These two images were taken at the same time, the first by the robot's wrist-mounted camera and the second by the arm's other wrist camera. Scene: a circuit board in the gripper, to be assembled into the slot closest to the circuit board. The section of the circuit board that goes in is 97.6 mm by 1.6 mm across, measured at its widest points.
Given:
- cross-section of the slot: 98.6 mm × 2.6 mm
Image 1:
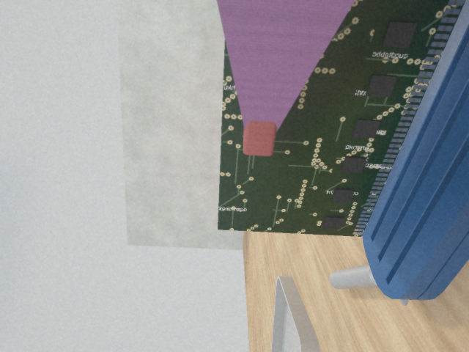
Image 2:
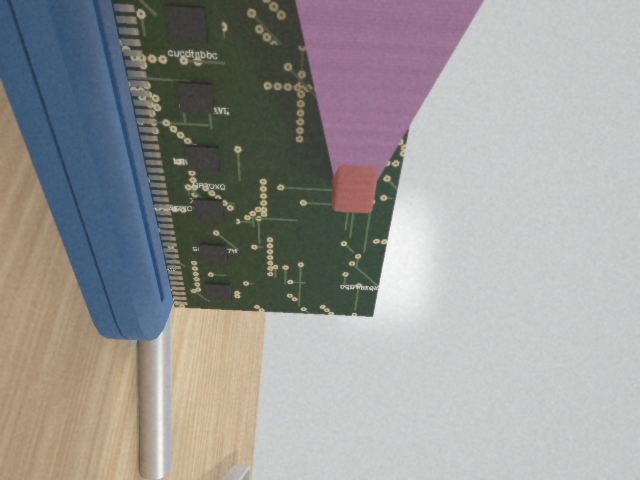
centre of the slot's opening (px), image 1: (420, 134)
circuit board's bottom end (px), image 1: (406, 131)
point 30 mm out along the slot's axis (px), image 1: (323, 129)
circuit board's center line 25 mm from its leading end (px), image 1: (326, 127)
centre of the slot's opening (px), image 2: (129, 151)
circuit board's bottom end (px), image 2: (144, 156)
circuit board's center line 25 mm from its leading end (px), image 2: (257, 163)
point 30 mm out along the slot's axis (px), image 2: (264, 158)
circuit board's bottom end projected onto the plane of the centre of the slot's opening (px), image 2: (127, 156)
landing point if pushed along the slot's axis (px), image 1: (418, 132)

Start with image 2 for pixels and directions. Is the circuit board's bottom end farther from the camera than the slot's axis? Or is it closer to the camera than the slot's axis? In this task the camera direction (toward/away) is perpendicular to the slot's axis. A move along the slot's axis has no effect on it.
closer

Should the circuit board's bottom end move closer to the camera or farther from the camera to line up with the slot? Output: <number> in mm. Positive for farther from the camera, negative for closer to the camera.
1

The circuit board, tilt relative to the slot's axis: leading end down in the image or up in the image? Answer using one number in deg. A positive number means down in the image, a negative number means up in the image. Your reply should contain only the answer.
-0.1
